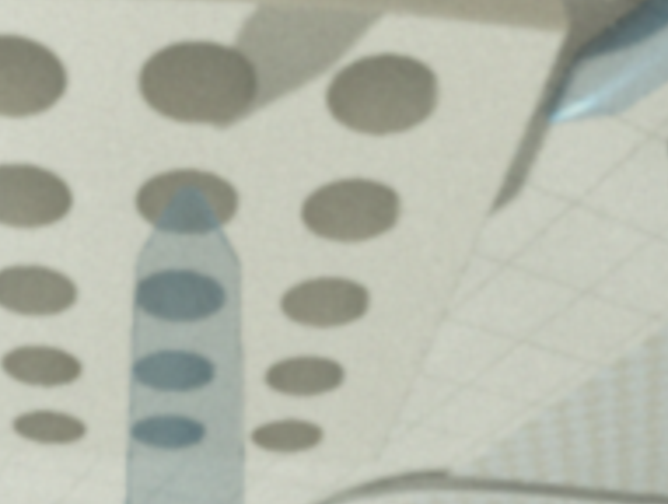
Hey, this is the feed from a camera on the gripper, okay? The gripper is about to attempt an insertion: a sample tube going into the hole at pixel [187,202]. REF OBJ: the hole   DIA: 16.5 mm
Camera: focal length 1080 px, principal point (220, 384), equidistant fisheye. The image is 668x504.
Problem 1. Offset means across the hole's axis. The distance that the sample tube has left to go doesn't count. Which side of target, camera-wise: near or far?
Near.
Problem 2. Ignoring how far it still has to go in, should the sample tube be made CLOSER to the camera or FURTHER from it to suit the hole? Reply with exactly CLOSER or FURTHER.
FURTHER
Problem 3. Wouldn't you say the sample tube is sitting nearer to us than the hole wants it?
Yes
